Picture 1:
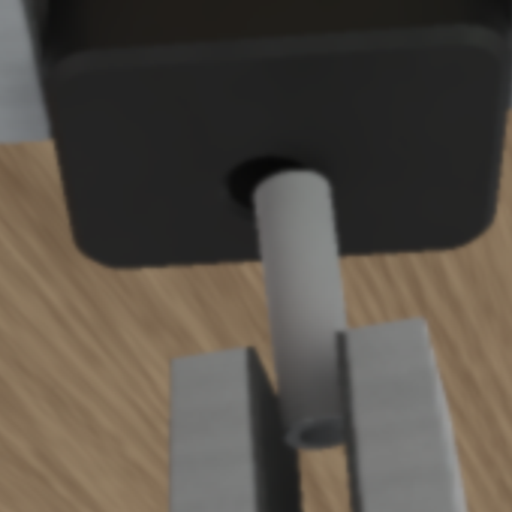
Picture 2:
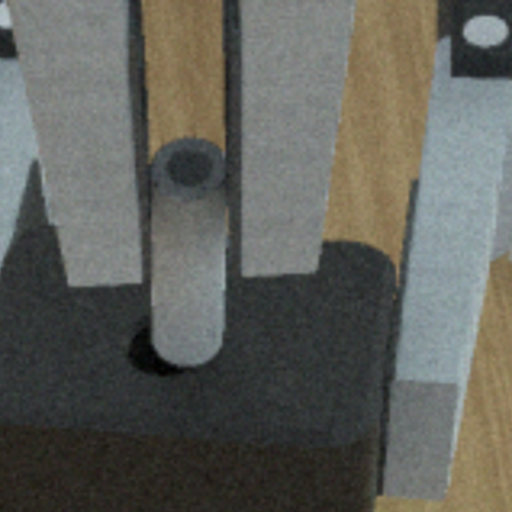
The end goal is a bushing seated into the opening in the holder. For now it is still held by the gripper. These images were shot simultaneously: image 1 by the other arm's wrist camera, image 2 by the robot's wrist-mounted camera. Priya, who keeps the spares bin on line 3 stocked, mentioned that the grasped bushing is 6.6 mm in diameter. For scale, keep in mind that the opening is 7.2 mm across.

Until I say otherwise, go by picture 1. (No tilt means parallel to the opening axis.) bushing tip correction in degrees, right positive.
4
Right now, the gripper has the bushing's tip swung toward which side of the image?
Left
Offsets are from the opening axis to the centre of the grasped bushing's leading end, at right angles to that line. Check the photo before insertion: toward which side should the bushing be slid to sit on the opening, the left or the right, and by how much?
The left, 2.1 mm
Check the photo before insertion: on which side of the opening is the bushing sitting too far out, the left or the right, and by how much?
The right, 2.1 mm
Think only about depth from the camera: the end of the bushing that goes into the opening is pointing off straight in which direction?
Toward the camera
